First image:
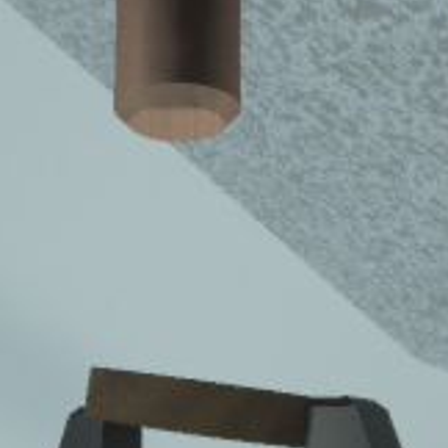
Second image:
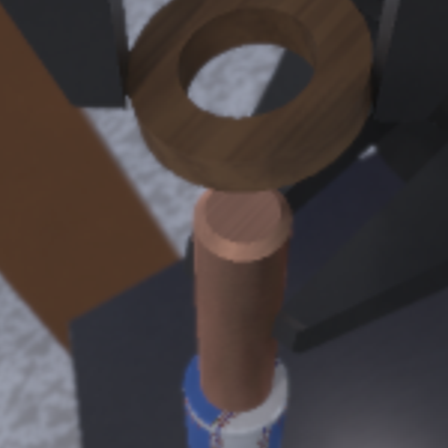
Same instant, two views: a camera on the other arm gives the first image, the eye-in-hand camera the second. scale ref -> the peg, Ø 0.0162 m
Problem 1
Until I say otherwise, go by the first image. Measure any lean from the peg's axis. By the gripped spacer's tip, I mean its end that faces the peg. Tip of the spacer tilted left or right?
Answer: Right

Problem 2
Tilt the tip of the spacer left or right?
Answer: Left

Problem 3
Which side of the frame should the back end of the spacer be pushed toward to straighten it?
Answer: Right

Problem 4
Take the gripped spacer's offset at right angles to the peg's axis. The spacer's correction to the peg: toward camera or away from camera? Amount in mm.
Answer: Toward camera, 4.6 mm.

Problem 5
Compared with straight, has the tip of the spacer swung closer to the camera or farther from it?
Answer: closer

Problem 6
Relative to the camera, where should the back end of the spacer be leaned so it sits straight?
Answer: Toward the camera

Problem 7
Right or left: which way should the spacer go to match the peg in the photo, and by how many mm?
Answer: Left, 4.4 mm

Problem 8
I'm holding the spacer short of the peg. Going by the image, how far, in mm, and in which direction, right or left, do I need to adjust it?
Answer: 4.4 mm, left

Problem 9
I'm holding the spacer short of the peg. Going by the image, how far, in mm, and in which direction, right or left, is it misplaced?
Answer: 4.4 mm, right
